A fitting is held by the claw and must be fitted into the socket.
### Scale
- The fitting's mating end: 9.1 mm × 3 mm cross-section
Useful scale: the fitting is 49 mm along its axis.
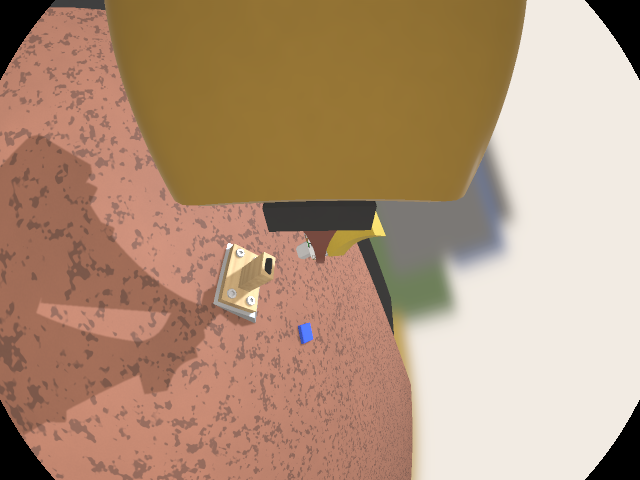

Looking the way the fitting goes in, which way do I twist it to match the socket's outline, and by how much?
Clockwise, 28°
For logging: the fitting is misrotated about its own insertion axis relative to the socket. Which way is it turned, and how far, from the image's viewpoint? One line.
counterclockwise 28 degrees
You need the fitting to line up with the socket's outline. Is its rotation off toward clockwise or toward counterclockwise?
It's off toward counterclockwise.
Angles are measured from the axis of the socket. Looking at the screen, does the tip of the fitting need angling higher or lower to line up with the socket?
Lower
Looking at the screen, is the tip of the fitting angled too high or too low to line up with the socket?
Too high
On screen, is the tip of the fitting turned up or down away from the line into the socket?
up
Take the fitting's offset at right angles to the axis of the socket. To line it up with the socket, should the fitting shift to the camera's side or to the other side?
the camera's side
